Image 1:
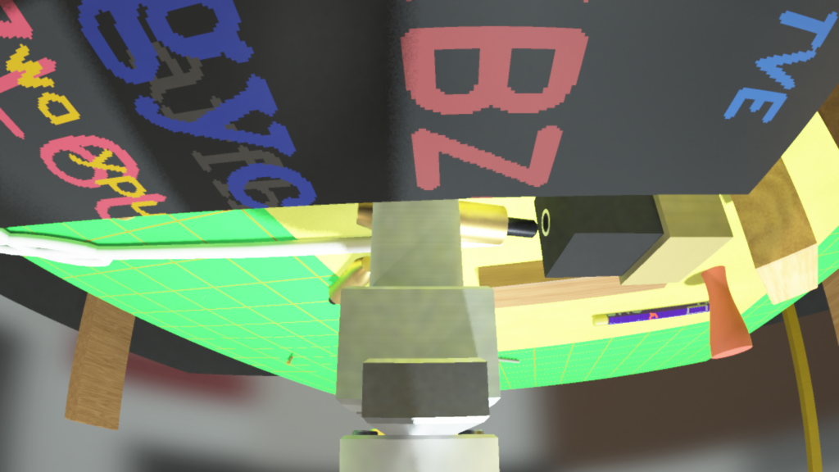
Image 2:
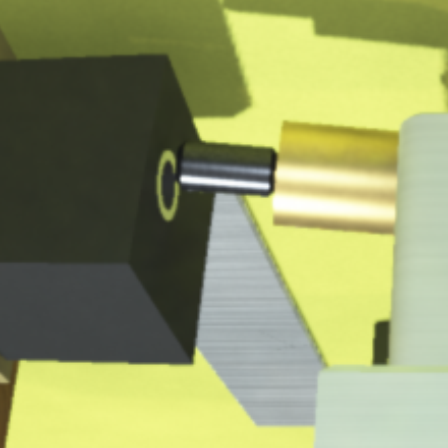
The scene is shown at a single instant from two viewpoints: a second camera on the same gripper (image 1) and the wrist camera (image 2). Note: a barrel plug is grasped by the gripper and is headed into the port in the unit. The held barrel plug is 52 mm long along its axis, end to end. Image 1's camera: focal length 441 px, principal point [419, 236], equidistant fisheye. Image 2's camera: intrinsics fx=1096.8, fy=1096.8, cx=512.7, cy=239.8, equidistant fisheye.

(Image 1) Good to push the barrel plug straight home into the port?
Not yet. Swing the barrel plug's tail end 6° down in the image and 9° farther from the camera, pivoting on its tip. Move the barrel plug 2.0 mm up in the image and 3.7 mm closer to the camera. Then guide it straight in.

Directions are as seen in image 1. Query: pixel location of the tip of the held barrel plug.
[535, 229]

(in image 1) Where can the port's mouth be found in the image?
[545, 222]

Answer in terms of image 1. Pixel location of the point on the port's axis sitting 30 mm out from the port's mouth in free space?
[442, 222]

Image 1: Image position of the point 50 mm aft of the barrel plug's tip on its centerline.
[363, 211]

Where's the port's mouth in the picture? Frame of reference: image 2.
[167, 185]

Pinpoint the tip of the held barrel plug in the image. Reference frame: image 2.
[177, 164]

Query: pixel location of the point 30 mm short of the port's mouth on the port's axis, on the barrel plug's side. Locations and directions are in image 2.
[435, 184]

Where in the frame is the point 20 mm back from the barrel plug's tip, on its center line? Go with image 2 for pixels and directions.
[360, 180]

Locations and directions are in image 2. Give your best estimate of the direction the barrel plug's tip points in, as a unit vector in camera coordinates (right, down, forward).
[-0.98, -0.08, -0.19]

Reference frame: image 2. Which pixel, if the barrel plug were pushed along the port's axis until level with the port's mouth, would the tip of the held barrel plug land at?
[158, 164]

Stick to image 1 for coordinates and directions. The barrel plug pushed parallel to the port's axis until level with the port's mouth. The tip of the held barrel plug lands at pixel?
[542, 229]
